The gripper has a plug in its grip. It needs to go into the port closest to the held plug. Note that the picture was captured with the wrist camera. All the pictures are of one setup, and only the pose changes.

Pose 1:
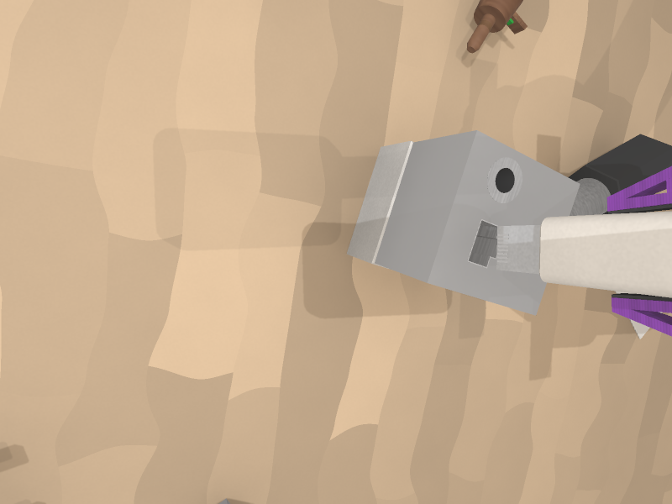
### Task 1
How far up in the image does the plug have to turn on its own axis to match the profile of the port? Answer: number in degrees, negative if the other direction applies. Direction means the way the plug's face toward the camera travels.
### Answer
16
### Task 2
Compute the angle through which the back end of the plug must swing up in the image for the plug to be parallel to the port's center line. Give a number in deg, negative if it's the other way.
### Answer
-6

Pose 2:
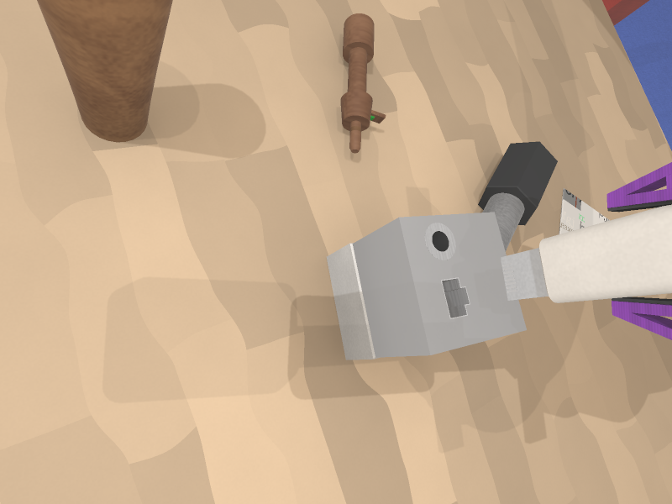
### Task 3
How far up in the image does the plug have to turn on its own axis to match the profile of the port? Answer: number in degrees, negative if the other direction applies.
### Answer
-4
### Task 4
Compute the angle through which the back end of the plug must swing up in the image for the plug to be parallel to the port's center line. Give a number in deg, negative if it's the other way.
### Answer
2
